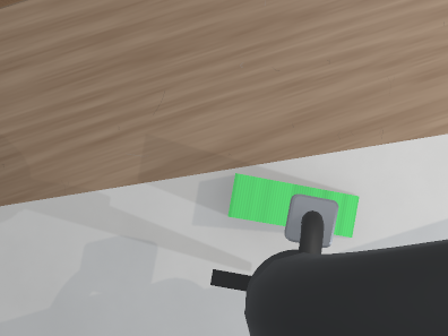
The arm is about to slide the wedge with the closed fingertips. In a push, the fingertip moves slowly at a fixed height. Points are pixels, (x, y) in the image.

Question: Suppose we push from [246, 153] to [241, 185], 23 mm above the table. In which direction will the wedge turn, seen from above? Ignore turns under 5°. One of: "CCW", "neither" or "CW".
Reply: CCW
